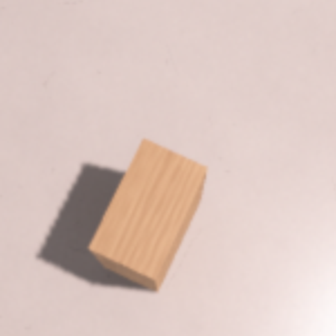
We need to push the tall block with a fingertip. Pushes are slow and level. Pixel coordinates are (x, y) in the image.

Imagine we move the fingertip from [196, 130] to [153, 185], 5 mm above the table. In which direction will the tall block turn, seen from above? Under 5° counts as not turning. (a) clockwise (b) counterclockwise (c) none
b
